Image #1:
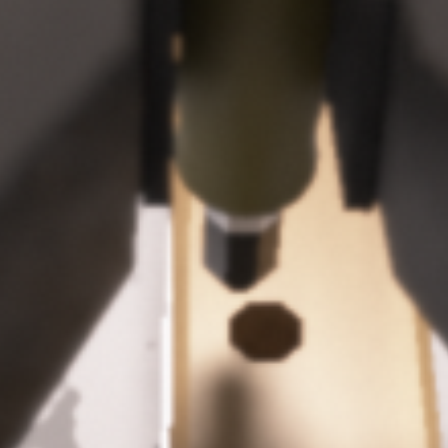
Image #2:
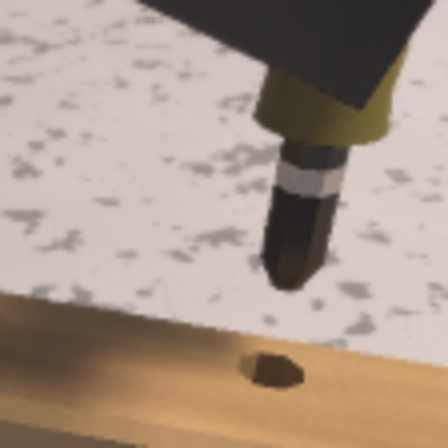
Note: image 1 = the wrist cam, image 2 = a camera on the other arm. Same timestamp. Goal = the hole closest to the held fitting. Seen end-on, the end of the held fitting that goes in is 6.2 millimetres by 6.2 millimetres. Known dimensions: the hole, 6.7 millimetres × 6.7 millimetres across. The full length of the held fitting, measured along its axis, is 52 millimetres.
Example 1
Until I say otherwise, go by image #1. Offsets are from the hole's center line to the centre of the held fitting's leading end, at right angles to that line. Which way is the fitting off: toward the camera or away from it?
Toward the camera, 0.6 mm.
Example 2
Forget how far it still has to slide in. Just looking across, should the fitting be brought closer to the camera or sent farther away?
farther away
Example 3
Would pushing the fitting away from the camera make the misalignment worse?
No
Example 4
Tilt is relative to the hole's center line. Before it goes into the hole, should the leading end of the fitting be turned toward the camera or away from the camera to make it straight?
toward
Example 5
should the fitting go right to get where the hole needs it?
yes
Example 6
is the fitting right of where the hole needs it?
no
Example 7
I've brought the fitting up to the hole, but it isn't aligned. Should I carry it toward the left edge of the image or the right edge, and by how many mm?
The right edge, 2.7 mm
